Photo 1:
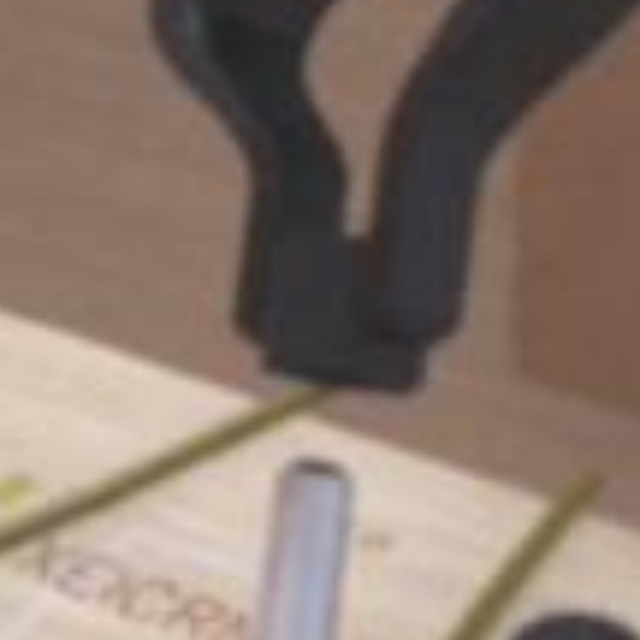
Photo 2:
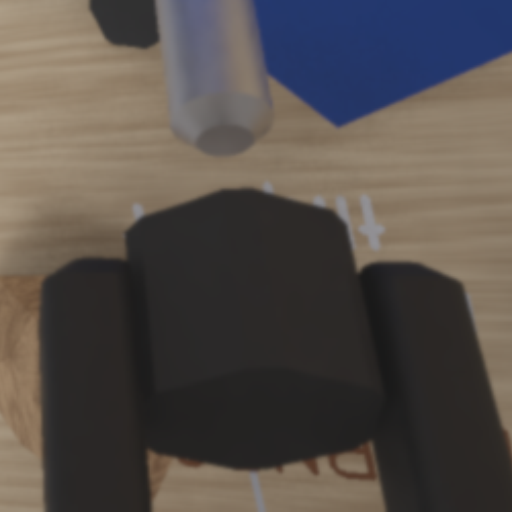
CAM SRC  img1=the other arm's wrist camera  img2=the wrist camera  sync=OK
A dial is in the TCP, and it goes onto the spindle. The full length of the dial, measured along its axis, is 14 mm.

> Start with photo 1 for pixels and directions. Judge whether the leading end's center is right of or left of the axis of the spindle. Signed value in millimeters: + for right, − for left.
+1
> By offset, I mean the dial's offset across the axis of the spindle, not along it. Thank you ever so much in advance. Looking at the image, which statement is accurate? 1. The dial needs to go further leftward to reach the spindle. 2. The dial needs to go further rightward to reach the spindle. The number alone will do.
1
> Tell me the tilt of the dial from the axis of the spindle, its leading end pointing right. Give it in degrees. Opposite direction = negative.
0
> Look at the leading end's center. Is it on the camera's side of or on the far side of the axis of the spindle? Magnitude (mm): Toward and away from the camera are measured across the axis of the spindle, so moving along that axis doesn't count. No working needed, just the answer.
0 mm
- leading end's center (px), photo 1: (340, 379)
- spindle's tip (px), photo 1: (317, 461)
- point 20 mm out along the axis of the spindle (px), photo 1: (343, 272)
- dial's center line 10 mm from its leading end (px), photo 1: (353, 285)
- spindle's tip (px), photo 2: (225, 140)
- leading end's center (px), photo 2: (232, 246)
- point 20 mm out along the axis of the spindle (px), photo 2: (261, 382)
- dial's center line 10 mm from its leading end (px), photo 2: (250, 373)
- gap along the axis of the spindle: 9 mm
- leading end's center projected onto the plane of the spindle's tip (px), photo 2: (217, 149)
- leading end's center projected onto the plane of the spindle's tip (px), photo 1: (329, 463)
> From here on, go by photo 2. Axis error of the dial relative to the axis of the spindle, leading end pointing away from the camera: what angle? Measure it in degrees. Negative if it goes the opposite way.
0
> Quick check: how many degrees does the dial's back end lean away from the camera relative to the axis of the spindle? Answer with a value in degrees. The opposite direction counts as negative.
0
